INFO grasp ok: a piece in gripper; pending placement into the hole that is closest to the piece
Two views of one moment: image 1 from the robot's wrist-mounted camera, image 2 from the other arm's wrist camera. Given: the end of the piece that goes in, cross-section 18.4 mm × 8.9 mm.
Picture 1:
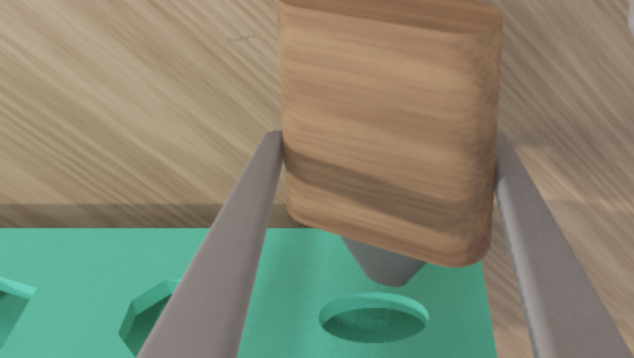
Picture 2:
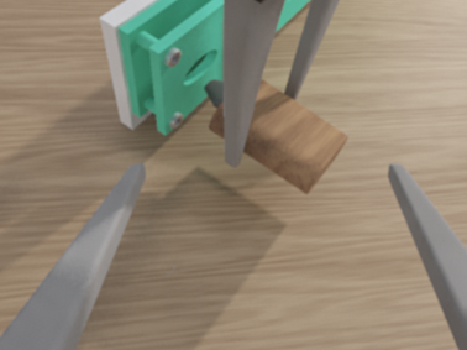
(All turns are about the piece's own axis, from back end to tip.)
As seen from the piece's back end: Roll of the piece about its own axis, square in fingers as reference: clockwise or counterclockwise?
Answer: Clockwise

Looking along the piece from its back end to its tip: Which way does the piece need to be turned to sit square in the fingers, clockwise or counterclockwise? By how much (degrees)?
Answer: 23 degrees counterclockwise
